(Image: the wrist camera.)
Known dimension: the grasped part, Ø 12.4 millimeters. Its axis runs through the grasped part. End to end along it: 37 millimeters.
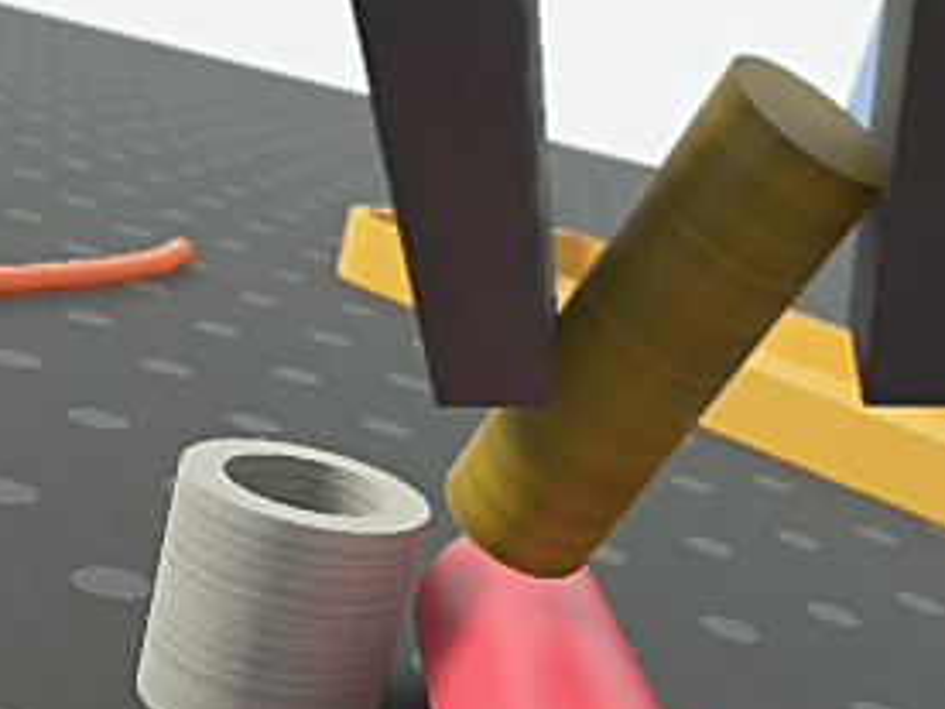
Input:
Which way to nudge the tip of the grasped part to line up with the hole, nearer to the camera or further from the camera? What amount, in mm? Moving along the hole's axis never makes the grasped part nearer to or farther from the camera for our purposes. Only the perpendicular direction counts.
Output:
Further, 4.0 mm
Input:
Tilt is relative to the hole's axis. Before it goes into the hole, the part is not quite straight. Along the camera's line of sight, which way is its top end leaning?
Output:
Toward the camera
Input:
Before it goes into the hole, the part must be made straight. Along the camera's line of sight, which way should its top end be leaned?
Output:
Away from the camera
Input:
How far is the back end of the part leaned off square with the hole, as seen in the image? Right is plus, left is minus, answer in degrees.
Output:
15°
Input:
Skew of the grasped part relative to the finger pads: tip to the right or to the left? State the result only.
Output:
Left
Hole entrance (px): (308, 483)
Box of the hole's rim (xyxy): [223, 453, 391, 516]
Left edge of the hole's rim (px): (224, 462)
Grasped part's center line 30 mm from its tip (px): (744, 211)
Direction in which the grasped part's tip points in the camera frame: [-0.54, 0.64, 0.55]
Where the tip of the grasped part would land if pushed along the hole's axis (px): (508, 551)
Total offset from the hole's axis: 16.5 mm
